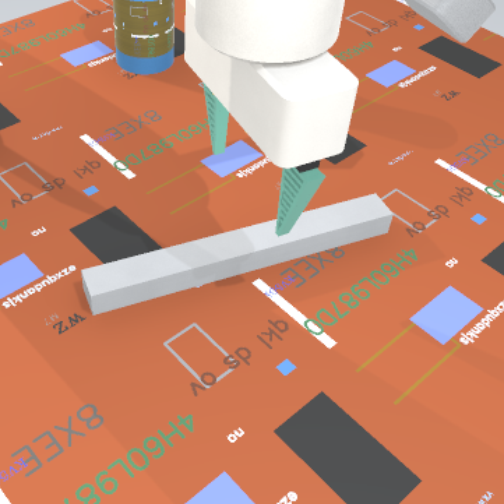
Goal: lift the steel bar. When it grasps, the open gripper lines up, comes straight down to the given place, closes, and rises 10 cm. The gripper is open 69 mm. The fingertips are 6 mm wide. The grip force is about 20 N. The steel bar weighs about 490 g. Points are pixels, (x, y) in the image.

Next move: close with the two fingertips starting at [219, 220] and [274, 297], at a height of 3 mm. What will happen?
It's held firmly, and lifts cleanly.
